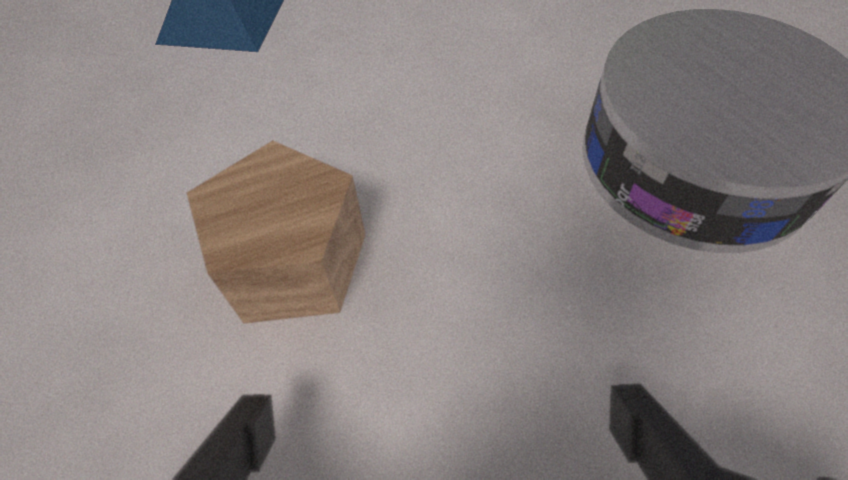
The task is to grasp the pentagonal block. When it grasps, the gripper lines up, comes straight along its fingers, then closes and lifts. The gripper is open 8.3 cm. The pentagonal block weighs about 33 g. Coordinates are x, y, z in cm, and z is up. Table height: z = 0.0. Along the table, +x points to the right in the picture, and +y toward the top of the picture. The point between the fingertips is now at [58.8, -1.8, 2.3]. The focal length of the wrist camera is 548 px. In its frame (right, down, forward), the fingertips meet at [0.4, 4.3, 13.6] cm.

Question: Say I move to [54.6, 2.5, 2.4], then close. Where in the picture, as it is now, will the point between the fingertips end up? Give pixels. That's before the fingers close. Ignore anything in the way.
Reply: [296, 265]

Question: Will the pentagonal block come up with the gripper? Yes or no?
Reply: Yes
